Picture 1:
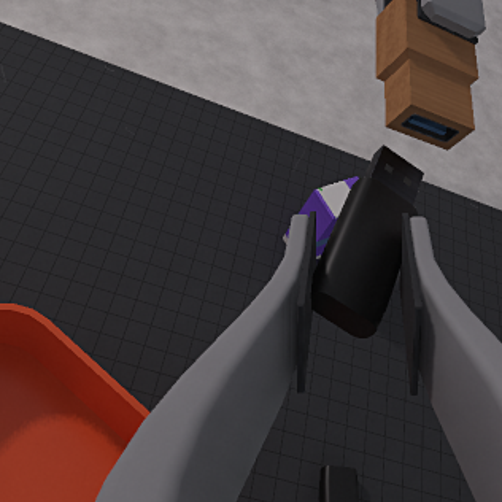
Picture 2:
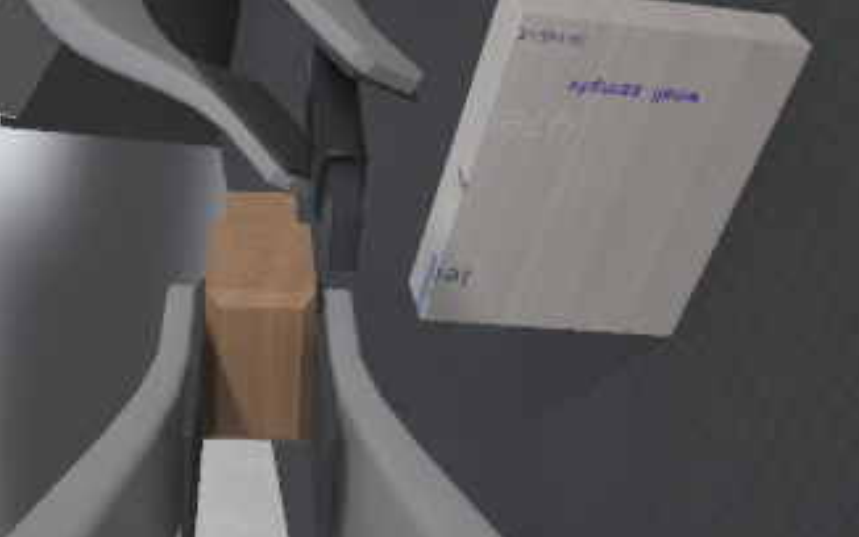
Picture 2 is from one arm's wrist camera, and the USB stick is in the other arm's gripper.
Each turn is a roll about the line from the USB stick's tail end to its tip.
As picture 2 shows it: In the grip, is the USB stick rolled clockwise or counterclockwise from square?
Counterclockwise
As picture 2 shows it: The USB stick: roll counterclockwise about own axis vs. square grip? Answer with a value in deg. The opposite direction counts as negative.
30.8
